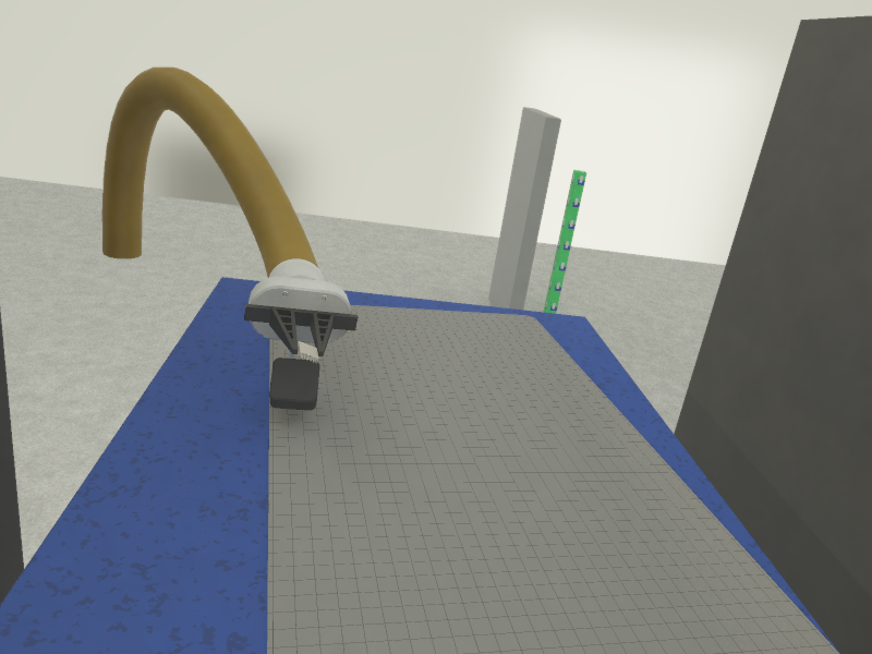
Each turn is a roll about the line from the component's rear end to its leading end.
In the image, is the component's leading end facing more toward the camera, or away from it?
Toward

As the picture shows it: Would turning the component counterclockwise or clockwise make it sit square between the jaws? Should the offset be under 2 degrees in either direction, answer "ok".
Counterclockwise
